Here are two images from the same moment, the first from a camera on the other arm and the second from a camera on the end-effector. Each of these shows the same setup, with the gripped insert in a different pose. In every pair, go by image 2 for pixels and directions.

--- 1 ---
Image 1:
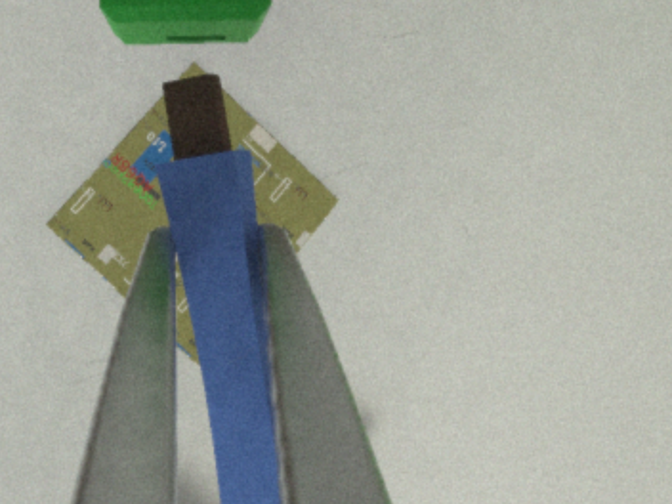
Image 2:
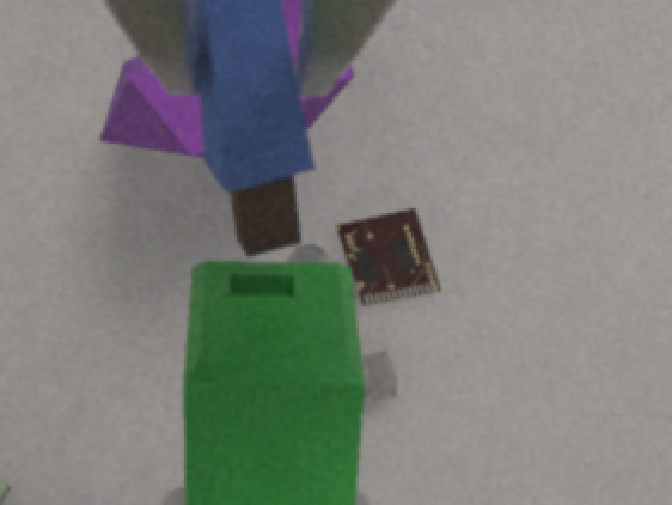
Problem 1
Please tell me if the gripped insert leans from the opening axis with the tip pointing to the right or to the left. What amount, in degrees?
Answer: Right, 8 deg
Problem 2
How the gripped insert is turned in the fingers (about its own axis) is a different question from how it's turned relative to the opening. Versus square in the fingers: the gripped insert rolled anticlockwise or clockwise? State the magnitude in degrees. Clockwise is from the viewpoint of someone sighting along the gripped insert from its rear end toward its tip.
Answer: Anticlockwise, 17 deg
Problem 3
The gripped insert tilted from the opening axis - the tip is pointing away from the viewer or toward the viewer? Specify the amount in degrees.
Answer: Away, 1 deg
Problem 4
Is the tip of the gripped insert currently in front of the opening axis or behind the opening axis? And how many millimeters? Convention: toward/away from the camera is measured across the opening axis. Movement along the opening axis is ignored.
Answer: Behind, 1 mm
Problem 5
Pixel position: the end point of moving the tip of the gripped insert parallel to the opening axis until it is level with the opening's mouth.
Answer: (268,281)

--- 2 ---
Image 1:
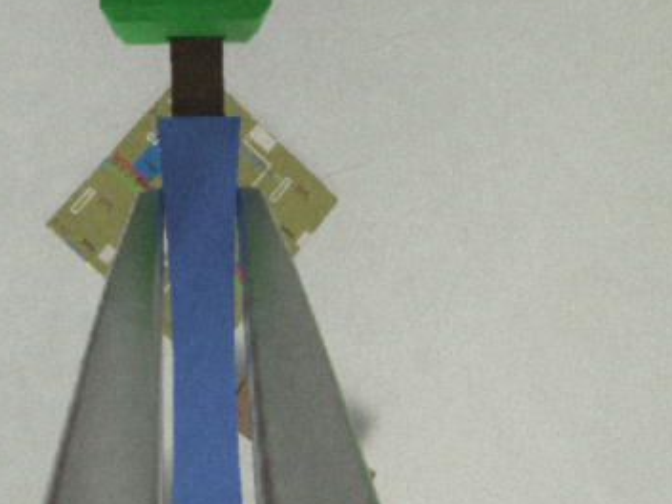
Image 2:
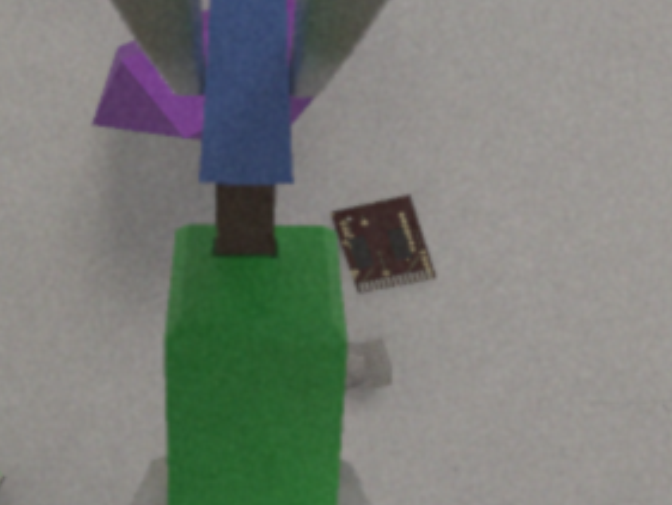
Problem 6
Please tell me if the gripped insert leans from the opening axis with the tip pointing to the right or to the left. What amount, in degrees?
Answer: 0 deg
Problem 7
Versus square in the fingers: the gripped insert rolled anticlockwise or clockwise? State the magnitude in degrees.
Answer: 0 deg
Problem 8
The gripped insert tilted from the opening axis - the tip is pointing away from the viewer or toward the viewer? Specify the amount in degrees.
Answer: 0 deg
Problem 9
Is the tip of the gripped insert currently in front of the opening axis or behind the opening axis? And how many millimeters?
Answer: 0 mm
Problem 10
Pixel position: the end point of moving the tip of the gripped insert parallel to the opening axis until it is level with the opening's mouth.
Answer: (245,247)

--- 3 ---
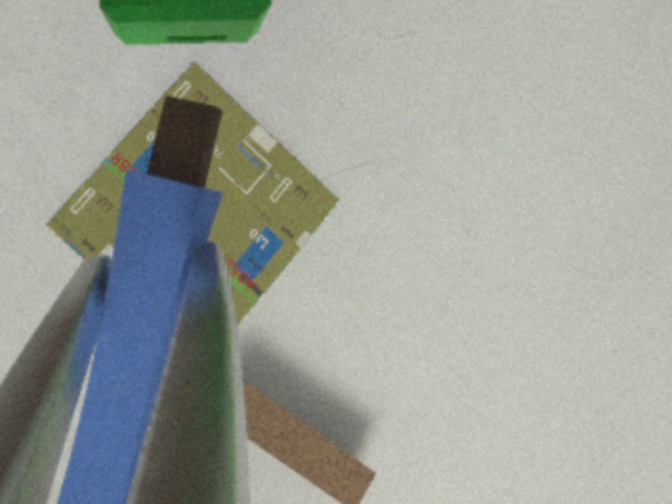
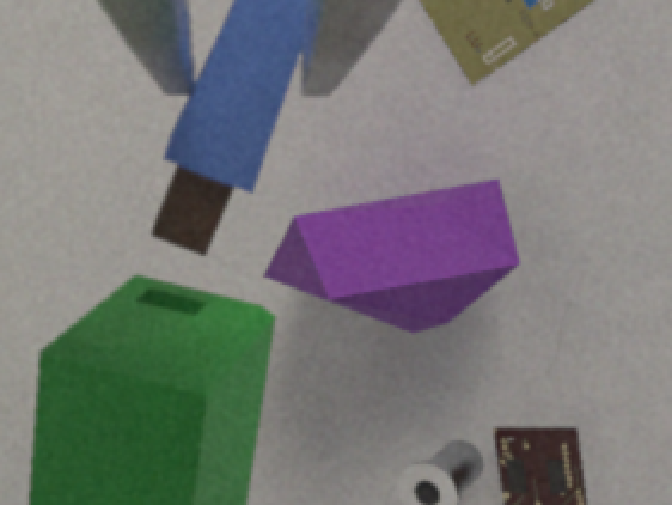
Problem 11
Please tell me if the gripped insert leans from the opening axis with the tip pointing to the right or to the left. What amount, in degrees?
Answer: Left, 14 deg
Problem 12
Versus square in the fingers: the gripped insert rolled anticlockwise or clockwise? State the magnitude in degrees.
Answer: Clockwise, 3 deg
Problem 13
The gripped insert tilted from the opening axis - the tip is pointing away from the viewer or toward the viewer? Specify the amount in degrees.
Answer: Away, 5 deg
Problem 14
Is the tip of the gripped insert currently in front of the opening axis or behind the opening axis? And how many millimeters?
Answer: In front, 1 mm
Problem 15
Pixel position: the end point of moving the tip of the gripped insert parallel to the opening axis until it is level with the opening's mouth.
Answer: (171,306)
